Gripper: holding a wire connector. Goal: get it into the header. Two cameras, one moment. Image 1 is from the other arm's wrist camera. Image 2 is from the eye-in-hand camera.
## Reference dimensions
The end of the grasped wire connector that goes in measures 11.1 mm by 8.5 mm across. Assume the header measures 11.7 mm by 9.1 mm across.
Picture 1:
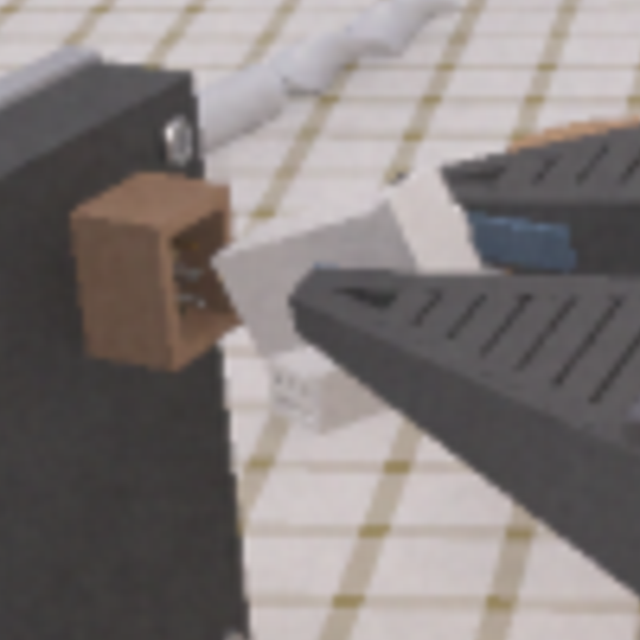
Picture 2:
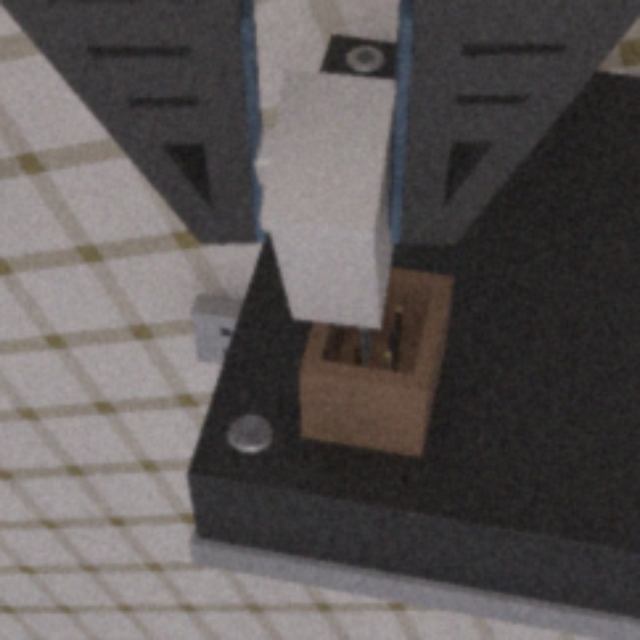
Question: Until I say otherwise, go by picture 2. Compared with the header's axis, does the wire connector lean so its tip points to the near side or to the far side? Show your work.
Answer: If it were straight, the wire connector would be seen about 45° from end-on
It's seen about 23° from end-on
Its rear end leans 45 - 23 = 22° to the near side, so its tip points to the far side
Answer: far side
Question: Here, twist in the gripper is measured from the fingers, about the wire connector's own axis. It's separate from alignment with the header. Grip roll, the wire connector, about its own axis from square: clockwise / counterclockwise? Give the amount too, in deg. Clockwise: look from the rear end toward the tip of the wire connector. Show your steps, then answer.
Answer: Across its tip, its midline runs from (302, 265) to (388, 275)
Square in the fingers, that would run from (301, 271) to (389, 268)
So it's rolled about 9° clockwise
Answer: 9 degrees clockwise
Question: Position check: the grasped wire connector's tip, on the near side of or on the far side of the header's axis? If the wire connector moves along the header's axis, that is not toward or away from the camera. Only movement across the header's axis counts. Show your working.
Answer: Picture 2: tip at (345, 270), header at (378, 322)
Picture 1: tip at (257, 292), header at (201, 277)
Let g be the gap along the axis, d the offset away from picture 2's camera, and s the offset to the right in picture 2
s ≈ -3.4 mm
In picture 2 it looks 4.8 mm out along the axis: 0.68 g + 0.73 d + 0.01 s = 4.8
In picture 1 it looks 0.6 mm across the axis (down is positive): 0.81 d + 0.59 s = 0.6
Solving: g = 3.7 mm, d = 3.2 mm
Answer: far side
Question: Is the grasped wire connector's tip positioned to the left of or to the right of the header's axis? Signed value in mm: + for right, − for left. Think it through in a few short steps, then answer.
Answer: Tip at (345, 270), header at (378, 322)
Gap along the axis ≈ 3.7 mm
Pushed straight in, it lands at (345, 297)
Its miss has a component of 34.0 px left
Scale that way ≈ 10.11 px/mm
Offset = 34.0 / 10.11 = 3.4 mm
Answer: -3.4
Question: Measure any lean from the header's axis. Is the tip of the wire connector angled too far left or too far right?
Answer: Too far right
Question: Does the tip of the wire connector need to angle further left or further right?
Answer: Further left
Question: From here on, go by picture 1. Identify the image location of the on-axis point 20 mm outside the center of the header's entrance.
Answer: (378, 306)
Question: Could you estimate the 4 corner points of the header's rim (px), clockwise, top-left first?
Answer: (169, 237), (221, 205), (232, 315), (181, 348)
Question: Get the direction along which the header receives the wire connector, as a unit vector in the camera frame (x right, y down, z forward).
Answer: [-0.90, -0.17, 0.40]
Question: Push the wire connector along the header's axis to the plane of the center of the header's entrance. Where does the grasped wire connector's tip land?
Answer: (226, 287)
